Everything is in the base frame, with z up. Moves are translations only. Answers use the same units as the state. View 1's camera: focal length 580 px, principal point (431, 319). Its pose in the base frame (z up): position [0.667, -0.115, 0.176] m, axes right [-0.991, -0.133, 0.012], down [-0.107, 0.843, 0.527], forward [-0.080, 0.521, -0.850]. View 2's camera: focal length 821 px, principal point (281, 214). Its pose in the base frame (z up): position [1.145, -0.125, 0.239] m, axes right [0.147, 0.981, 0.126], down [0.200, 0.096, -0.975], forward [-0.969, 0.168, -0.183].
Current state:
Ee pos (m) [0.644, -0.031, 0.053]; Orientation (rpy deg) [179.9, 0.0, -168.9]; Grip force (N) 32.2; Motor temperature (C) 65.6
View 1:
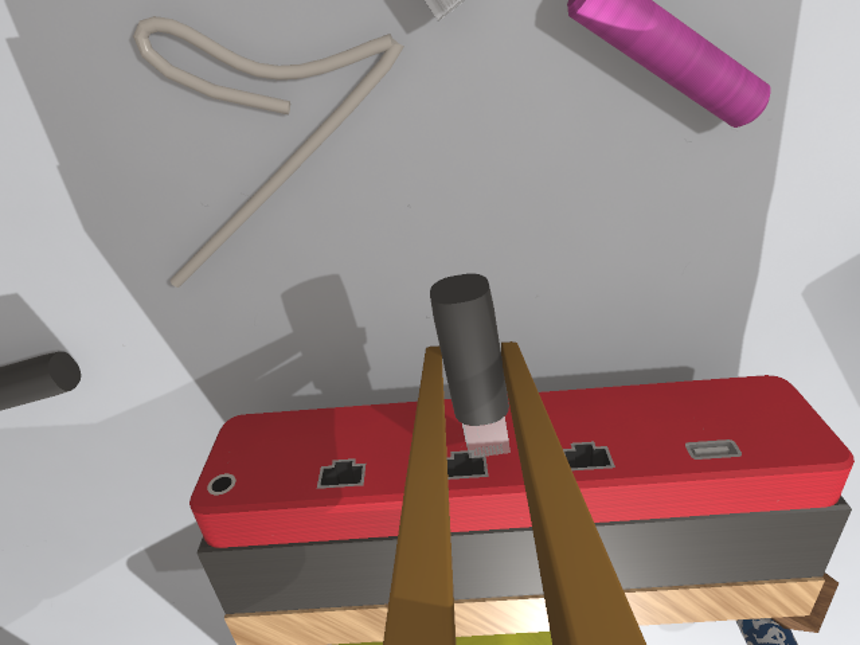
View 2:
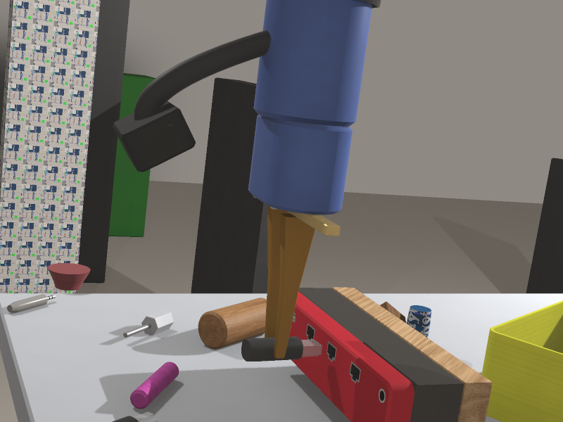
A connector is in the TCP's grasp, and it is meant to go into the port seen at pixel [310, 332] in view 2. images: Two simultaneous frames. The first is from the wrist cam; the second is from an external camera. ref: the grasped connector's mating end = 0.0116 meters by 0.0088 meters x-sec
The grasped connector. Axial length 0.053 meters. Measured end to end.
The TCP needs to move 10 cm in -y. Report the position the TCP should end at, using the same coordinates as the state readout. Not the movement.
[0.644, -0.131, 0.053]
